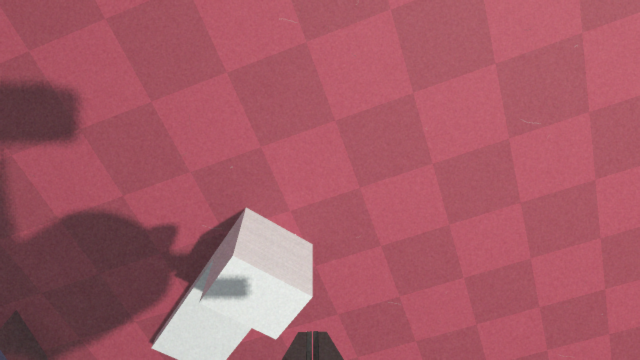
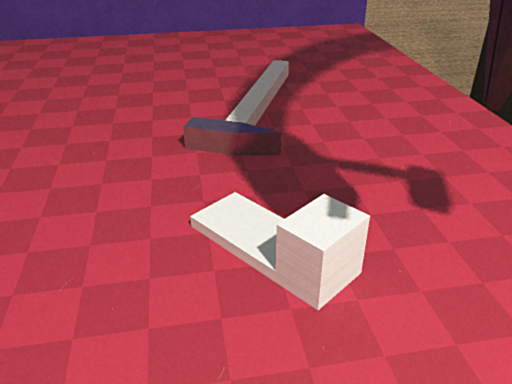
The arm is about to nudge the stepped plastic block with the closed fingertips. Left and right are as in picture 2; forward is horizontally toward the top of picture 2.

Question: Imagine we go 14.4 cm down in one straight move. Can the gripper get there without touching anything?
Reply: Yes.
